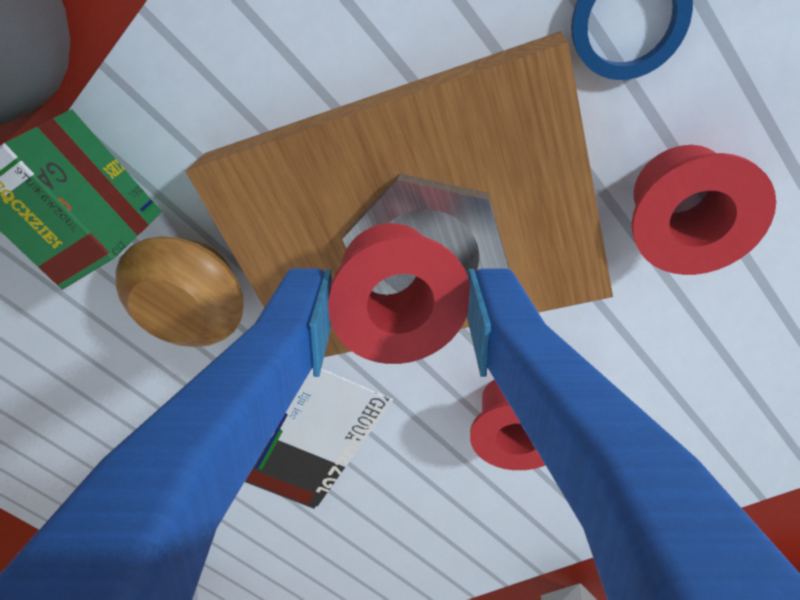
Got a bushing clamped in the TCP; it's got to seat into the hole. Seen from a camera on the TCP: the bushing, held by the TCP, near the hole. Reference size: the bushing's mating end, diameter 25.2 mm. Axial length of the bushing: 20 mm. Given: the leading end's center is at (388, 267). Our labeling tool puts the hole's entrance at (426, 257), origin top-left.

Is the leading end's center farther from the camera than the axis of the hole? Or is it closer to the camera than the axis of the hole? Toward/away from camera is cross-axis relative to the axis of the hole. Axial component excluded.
Closer
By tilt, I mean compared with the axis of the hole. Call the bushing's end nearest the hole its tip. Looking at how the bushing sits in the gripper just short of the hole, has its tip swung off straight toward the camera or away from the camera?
Its tip has swung 8° away from the camera.
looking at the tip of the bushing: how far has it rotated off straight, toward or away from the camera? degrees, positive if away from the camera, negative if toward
+8°
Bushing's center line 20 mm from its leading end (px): (400, 303)
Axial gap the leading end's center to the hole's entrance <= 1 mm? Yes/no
No
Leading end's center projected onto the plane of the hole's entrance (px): (394, 243)
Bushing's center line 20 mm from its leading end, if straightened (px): (377, 311)
